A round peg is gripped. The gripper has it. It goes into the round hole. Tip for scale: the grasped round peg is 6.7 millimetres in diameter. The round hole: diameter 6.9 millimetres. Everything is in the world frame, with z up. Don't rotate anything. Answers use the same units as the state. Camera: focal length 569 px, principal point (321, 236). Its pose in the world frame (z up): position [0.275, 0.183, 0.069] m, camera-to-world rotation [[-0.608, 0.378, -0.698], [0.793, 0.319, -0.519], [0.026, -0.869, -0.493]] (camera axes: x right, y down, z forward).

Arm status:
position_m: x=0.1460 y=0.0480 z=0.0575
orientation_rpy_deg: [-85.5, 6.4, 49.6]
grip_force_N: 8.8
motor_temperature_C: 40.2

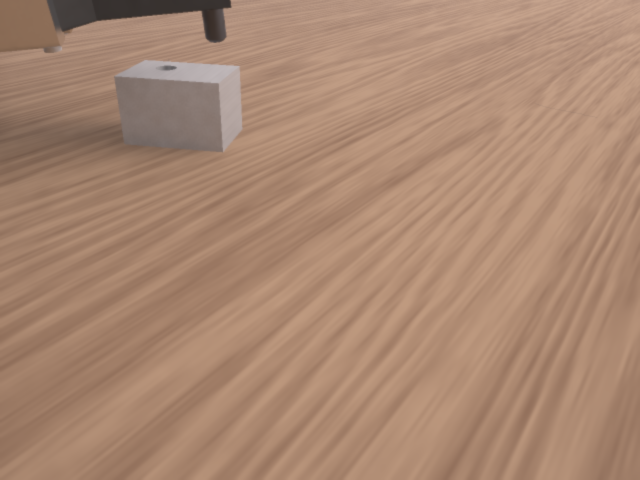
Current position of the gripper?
x=0.1460 y=0.0480 z=0.0575
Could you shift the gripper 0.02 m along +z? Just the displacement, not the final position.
x=0.0000 y=0.0000 z=0.0200
